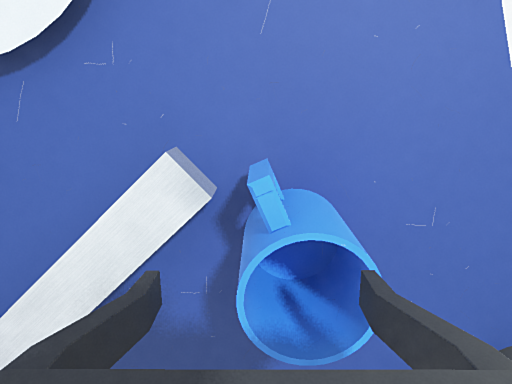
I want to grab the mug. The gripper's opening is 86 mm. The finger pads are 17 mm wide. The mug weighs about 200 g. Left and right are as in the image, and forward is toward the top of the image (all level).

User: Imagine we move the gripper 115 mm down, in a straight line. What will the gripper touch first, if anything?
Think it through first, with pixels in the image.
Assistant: Path of the gripper's tip: (260, 287) to (259, 209)
Height above the table: 104 mm to -11 mm
After 16 mm, a finger hits the mug at (364, 254).
Answer: The mug
